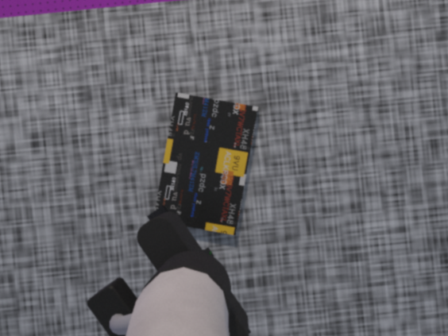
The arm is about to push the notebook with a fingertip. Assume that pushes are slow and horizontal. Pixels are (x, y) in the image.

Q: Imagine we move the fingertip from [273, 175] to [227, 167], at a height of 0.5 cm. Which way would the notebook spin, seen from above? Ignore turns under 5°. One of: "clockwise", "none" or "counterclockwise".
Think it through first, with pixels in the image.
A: In the image, it goes mostly left.
The center of mass is at [205, 163].
The push's line passes through the center of mass.
Pushing left, through the center of mass, slides it with almost no turn.
Answer: none
